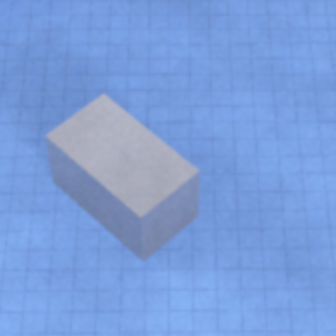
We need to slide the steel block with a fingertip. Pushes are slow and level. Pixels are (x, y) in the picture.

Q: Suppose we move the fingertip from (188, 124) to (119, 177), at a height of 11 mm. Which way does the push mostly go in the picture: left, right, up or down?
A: left

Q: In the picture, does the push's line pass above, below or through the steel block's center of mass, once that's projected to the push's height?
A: Above it

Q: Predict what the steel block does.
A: It slides, and turns counterclockwise by about 15° (seen from above).
